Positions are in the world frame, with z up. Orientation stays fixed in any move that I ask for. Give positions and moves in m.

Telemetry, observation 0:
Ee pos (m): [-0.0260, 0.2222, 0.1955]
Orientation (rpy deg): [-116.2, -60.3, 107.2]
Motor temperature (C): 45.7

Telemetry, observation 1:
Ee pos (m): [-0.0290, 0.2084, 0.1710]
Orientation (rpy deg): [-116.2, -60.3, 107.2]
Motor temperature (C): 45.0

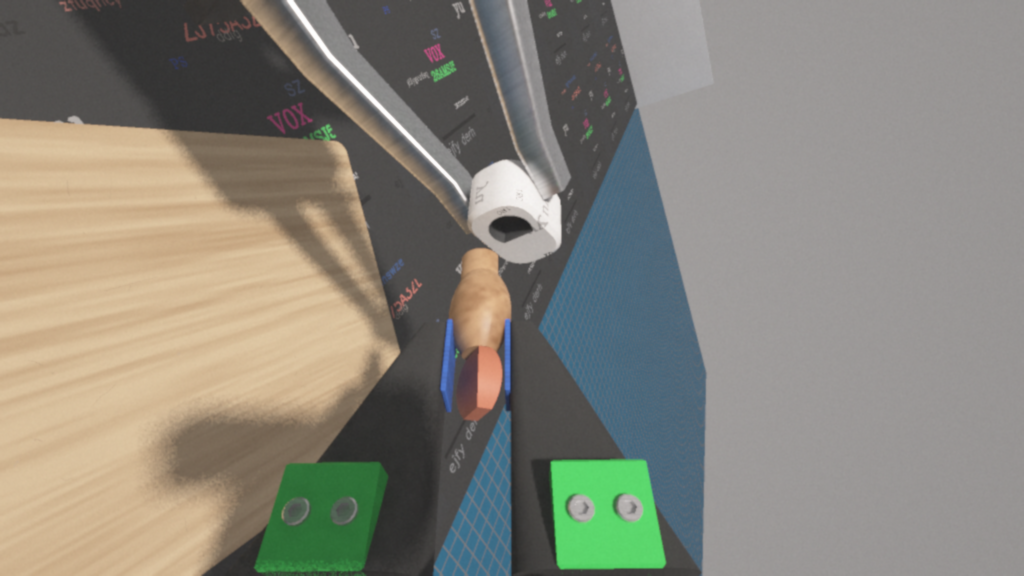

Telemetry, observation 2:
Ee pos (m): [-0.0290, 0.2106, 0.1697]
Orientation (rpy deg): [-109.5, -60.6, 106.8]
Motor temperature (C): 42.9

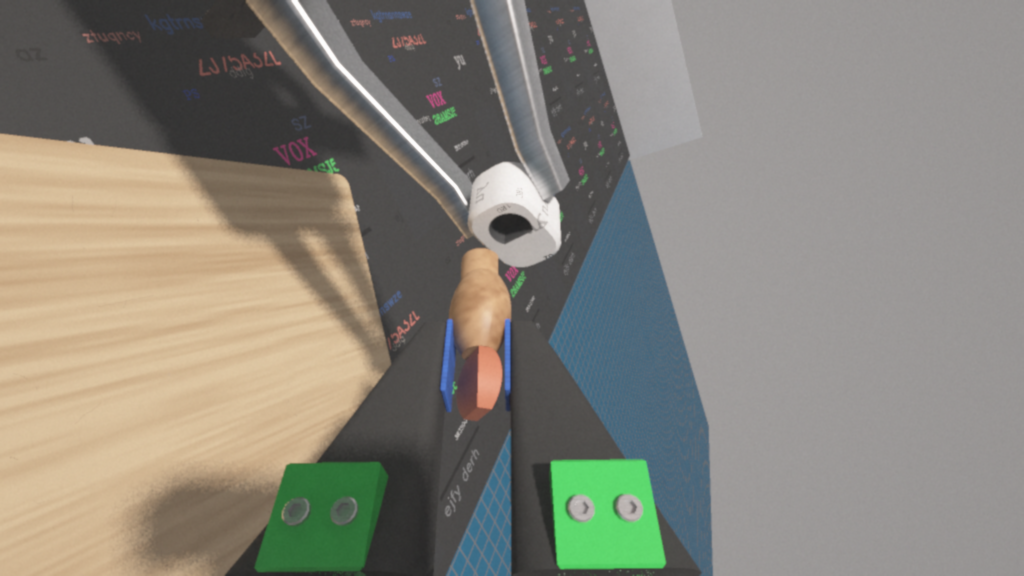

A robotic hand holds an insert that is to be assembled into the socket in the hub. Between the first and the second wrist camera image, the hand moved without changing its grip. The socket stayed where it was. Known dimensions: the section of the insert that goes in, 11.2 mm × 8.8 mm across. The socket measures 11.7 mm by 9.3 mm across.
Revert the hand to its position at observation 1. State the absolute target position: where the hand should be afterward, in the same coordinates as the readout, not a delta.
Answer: [-0.0290, 0.2084, 0.1710]
